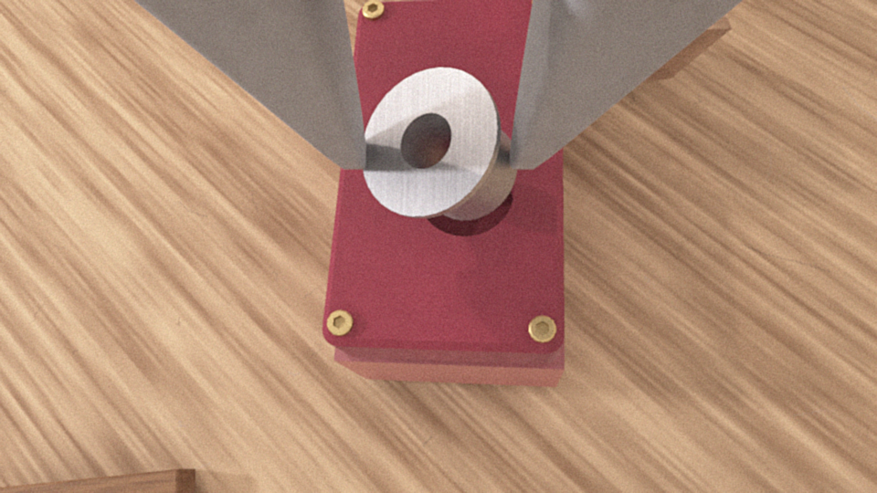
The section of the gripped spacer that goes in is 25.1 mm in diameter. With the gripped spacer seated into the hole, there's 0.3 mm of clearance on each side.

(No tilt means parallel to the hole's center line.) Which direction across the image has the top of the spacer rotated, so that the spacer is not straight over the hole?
Left

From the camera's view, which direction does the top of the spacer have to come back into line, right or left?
Right

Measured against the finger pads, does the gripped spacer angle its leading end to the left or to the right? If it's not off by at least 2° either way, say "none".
right

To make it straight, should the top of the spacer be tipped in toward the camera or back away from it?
It should be tipped 2 degrees back away from the camera.

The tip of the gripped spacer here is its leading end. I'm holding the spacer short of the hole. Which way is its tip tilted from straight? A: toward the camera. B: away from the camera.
B

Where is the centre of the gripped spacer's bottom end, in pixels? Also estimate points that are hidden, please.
(470, 171)

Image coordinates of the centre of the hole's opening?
(465, 191)

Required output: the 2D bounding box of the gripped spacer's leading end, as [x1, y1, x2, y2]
[426, 123, 517, 220]

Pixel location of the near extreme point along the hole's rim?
(473, 235)

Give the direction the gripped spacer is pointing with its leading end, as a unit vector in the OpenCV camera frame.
[0.48, 0.20, 0.86]

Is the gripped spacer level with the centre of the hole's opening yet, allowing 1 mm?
no

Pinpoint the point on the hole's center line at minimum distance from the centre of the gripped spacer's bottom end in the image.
(461, 171)

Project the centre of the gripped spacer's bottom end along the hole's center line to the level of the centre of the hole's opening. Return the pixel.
(473, 190)

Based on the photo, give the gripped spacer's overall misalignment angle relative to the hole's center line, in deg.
22
